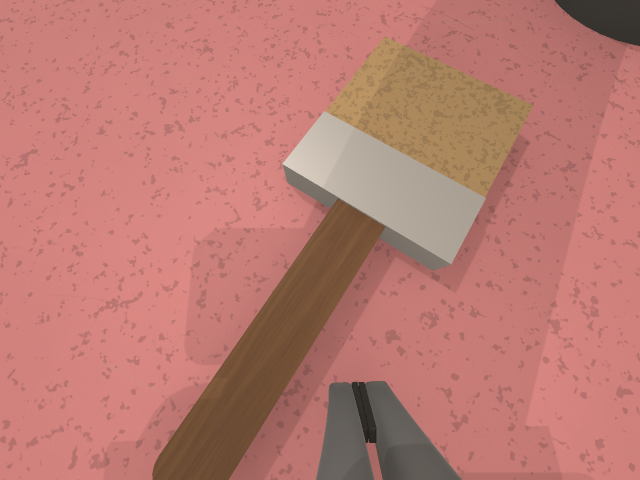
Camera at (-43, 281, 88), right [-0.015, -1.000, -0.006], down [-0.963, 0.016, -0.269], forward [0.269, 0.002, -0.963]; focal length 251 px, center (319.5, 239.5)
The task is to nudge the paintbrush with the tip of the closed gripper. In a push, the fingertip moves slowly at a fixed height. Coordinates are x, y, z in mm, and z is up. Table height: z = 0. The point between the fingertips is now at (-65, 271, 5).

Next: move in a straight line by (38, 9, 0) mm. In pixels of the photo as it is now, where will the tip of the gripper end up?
(324, 260)

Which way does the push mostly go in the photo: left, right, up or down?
up

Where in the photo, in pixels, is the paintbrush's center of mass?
(371, 198)

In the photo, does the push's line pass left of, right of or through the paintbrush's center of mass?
Left of it

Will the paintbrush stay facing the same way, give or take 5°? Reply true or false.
false
